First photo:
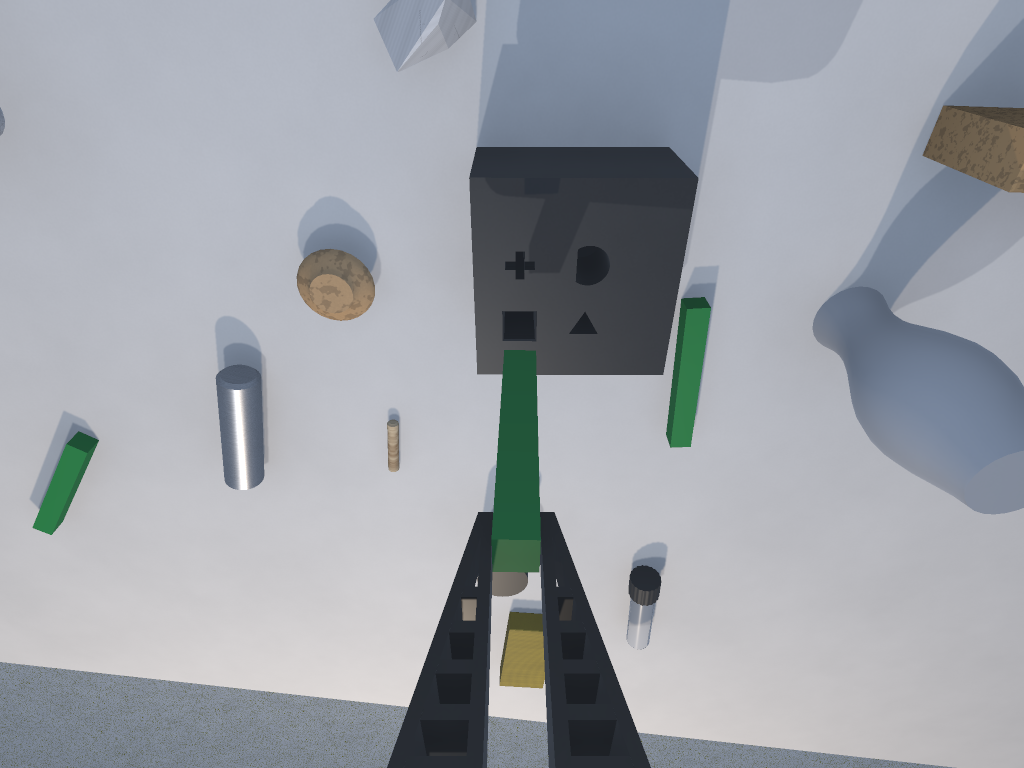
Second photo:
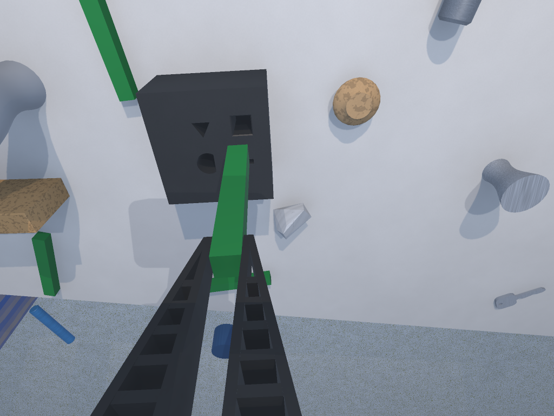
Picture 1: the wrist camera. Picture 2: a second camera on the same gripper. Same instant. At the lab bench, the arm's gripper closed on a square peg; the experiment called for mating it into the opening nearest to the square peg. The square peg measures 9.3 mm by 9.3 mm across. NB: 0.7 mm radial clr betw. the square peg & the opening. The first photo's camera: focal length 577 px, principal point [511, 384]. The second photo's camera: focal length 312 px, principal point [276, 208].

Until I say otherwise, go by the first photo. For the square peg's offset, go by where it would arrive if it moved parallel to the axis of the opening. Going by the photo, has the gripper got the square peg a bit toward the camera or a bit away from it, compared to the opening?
A bit toward the camera, 3.0 mm.
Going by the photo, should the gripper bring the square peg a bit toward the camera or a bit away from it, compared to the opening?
A bit away from the camera, 3.0 mm.
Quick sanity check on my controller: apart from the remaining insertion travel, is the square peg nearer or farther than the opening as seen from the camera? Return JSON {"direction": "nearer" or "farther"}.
{"direction": "nearer"}
